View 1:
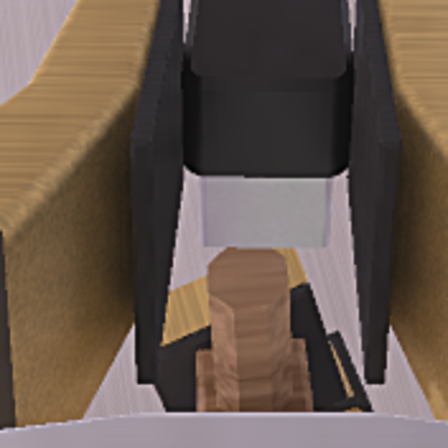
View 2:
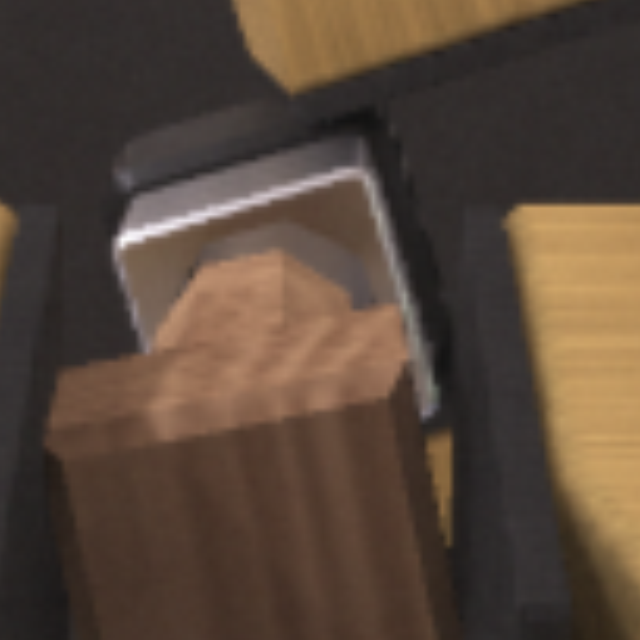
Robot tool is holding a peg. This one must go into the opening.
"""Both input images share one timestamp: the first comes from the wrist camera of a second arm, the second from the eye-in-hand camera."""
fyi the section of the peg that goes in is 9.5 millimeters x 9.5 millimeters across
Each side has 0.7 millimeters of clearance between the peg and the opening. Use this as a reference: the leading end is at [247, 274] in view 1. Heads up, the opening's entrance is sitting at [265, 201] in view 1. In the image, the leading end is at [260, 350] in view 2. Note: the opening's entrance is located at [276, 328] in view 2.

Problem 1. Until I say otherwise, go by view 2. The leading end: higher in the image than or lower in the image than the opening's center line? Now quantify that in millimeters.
Higher, 1.8 mm
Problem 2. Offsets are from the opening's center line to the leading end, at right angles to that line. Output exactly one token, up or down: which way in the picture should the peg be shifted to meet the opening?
down
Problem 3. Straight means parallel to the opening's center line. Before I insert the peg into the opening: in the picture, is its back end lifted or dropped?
Dropped
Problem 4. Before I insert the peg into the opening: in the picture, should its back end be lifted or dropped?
Lifted
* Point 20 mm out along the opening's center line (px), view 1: [262, 322]
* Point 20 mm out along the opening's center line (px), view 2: [269, 434]
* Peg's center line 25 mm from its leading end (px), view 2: [258, 538]
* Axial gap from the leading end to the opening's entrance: 11.7 mm
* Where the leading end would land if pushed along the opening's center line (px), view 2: [265, 294]
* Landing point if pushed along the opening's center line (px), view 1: [248, 200]
